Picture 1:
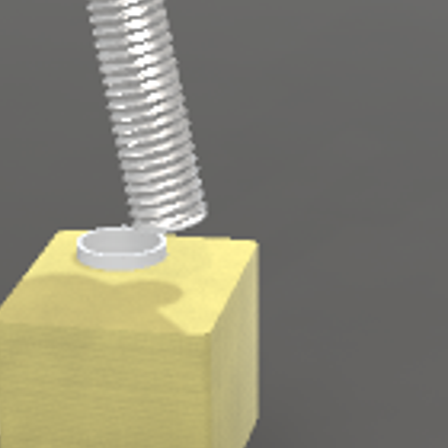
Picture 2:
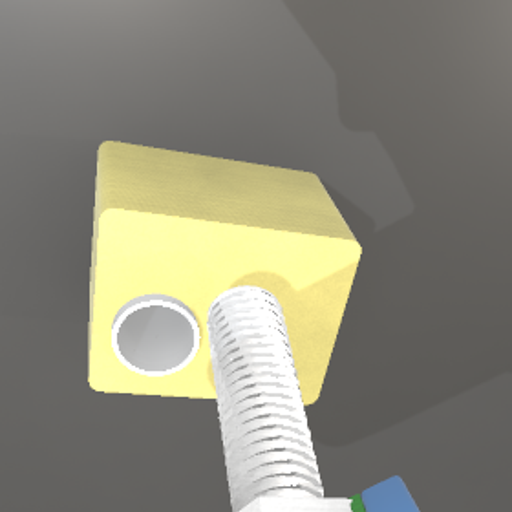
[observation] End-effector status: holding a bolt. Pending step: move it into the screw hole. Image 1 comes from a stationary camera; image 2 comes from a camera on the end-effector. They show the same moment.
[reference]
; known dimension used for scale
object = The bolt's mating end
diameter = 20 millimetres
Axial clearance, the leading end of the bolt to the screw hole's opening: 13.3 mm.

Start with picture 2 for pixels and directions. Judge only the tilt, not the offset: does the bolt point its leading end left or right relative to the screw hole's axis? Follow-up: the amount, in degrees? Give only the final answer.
Right, 3°

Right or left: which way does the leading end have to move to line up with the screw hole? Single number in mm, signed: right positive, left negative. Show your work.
Leading end at (244, 314), screw hole at (156, 339)
Gap along the axis ≈ 13.3 mm
Pushed straight in, it lands at (236, 289)
Its miss has a component of 88.9 px right
Scale that way ≈ 3.66 px/mm
Offset = 88.9 / 3.66 = 24.3 mm
Answer: -24.3

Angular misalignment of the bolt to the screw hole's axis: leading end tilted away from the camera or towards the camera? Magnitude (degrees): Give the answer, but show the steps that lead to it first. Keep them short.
If it were straight, the bolt would be seen about 31° from end-on
It's seen about 41° from end-on
Its rear end leans 41 - 31 = 10° away from the camera, so its leading end points towards the camera
Answer: Towards, 10°

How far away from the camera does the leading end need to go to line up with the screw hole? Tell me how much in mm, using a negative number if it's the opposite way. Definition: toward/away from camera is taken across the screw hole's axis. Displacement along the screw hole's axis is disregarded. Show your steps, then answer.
Picture 2: leading end at (244, 314), screw hole at (156, 339)
Picture 1: leading end at (170, 221), screw hole at (121, 241)
Let g be the gap along the axis, d the offset away from picture 2's camera, and s the offset to the right in picture 2
s ≈ 24.3 mm
In picture 2 it looks -4.3 mm out along the axis: 0.52 g + 0.85 d - 0.09 s = -4.3
In picture 1 it looks 4.8 mm out along the axis: 0.94 g - 0.03 d - 0.33 s = 4.8
Solving: g = 13.3 mm, d = -10.6 mm
Answer: 10.6
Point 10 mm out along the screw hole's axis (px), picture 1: (120, 205)
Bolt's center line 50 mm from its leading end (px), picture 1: (131, 34)
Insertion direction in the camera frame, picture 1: [-0.01, 0.94, 0.34]
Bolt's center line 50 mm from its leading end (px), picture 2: (271, 465)
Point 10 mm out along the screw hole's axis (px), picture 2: (158, 359)
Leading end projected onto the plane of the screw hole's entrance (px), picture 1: (171, 270)
